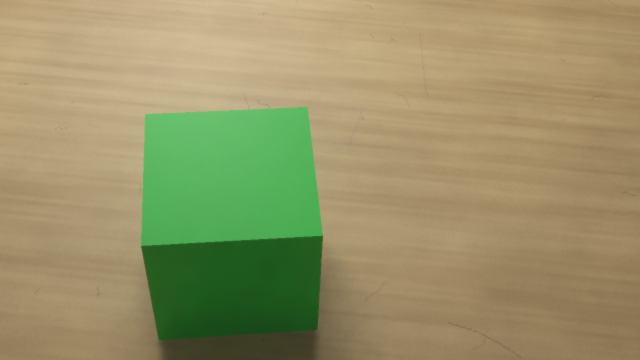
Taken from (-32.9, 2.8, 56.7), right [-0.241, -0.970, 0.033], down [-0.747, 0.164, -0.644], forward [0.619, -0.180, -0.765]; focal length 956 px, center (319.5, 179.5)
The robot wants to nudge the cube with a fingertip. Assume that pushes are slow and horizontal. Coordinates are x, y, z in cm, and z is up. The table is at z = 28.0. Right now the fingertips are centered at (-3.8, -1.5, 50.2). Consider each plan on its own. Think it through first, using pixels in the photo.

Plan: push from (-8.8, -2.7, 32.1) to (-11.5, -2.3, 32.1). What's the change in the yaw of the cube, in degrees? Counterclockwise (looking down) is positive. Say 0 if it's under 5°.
Center of mass: (232, 223)
Path: (285, 94) to (290, 150)
Looking along the push, its line passes 2.1 cm left of the center of mass.
Pushing on the left turns it clockwise.
Answer: -15

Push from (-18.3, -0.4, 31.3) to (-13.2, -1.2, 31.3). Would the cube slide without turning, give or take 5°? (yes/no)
Center of mass: (232, 223)
Path: (278, 342) to (268, 207)
Looking along the push, its line passes 1.2 cm right of the center of mass.
Pushing on the right turns it counterclockwise.
Answer: no

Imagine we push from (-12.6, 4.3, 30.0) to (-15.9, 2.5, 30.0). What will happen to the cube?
Center of mass: (232, 223)
Path: (108, 245) to (174, 316)
Looking along the push, its line passes 3.5 cm right of the center of mass.
Pushing on the right turns it counterclockwise.
Answer: It slides, and turns counterclockwise by about 25° (seen from above).
